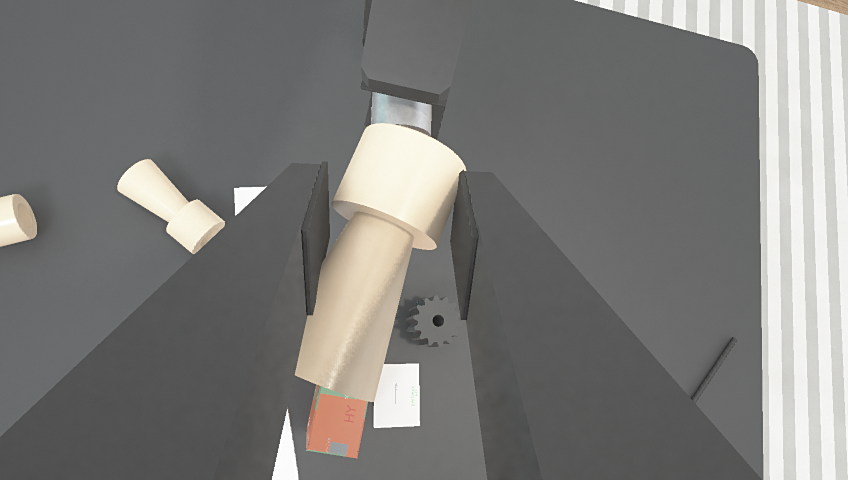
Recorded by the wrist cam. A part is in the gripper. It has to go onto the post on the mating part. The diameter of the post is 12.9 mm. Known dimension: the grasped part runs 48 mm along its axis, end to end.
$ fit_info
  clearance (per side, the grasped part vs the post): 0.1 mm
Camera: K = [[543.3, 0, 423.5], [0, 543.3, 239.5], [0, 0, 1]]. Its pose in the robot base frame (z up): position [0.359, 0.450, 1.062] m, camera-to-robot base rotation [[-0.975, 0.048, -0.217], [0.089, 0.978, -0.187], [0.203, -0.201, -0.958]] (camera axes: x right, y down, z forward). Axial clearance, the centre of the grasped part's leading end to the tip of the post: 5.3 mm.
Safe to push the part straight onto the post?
No. Tilt the part's back end 20 degrees right, pivoting on its leading end. Shift the part 3.2 mm left and 5.0 mm away from the camera. Then push it straight on.
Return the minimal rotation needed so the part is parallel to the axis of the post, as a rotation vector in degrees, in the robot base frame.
[1, 0, 20]
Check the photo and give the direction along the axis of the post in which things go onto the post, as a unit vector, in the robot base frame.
[-0.11, -0.99, 0.03]
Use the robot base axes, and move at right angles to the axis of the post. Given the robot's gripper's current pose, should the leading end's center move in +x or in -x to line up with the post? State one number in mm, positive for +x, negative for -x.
2.3
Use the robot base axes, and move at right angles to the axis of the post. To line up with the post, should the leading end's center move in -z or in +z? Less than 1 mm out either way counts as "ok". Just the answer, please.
-z
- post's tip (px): (400, 135)
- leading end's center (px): (415, 152)
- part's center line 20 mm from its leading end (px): (377, 242)
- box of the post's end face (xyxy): [370, 124, 430, 146]
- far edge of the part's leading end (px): (413, 170)
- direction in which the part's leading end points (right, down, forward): [0.37, -0.91, 0.21]
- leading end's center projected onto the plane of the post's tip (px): (416, 127)
